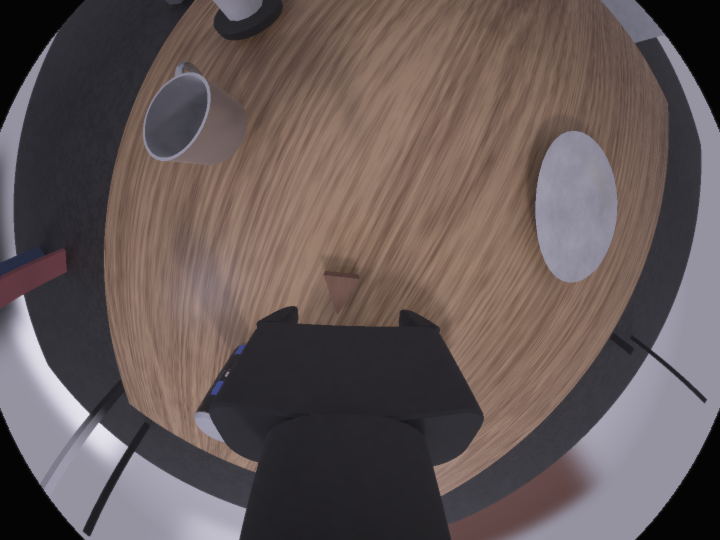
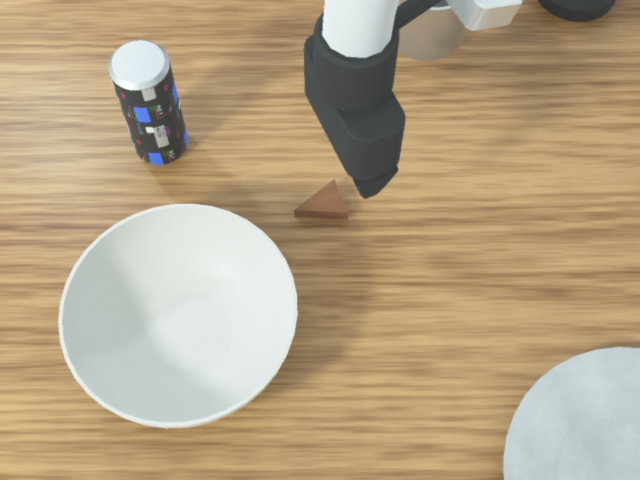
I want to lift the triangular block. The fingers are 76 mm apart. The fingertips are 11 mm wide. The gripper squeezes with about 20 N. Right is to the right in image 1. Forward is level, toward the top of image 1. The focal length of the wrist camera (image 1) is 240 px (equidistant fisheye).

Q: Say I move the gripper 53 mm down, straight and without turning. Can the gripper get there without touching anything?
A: Yes
